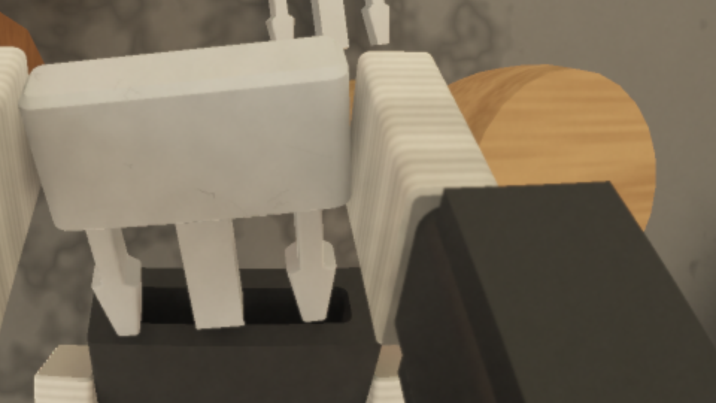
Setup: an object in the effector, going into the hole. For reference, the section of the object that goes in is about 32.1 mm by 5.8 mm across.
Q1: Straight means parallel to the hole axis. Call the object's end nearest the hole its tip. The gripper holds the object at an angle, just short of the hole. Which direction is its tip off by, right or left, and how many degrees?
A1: Right, 7.6 degrees
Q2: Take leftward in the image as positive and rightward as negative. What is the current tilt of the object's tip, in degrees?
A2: -7.6°
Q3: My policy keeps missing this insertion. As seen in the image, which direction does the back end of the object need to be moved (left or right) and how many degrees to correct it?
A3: Right, 7.6 degrees
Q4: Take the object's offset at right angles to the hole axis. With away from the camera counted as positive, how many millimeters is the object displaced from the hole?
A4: -3.5 mm
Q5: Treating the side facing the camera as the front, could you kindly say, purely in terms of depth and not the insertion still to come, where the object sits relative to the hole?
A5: In front of it
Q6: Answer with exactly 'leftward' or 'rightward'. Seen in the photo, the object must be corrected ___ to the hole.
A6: rightward
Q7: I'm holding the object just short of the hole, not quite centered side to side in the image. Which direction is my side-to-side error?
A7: Leftward.
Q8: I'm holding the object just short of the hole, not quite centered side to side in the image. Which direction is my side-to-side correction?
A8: Rightward.
